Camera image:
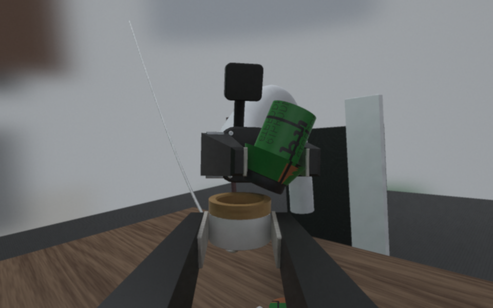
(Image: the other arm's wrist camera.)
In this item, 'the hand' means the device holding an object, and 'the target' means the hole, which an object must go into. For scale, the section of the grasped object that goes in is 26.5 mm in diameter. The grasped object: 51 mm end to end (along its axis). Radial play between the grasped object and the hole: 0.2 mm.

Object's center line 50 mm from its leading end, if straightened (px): [262, 105]
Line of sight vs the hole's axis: 77 degrees
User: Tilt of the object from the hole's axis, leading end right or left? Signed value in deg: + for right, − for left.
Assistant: -23
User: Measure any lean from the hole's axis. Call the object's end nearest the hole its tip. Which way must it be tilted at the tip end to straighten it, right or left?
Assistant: right
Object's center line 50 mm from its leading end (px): [293, 112]
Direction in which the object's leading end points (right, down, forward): [-0.39, 0.92, -0.03]
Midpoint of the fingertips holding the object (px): [277, 162]
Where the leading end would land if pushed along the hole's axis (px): [262, 195]
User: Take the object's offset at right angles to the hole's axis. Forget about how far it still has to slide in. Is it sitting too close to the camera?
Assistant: No
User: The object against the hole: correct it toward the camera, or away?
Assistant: toward the camera
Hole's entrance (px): [239, 198]
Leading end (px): [262, 186]
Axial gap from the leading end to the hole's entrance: 6 mm
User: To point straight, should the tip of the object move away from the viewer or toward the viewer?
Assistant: away
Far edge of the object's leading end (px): [260, 184]
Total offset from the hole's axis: 16 mm
